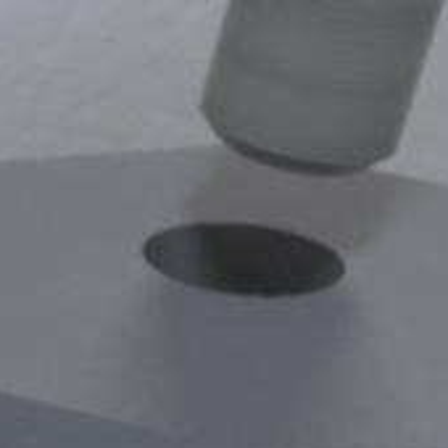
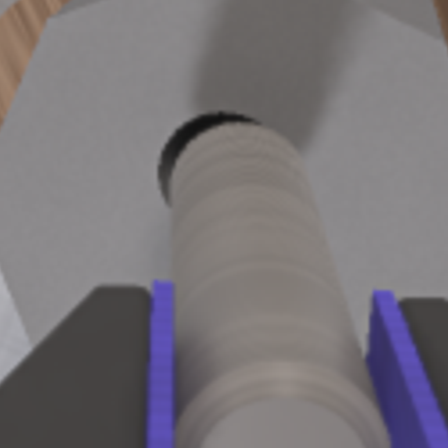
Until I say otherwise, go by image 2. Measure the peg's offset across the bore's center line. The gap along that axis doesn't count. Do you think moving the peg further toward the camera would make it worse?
Yes
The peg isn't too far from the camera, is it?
No, it isn't.
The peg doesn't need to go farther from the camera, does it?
Yes, it does.
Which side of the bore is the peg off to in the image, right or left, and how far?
Right, 1.8 mm
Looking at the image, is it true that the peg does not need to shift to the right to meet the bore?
Yes
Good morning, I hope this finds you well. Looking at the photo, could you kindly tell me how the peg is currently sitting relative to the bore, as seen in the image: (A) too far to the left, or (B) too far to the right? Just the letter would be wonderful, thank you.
B
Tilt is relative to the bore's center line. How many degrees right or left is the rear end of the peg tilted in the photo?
7° right.
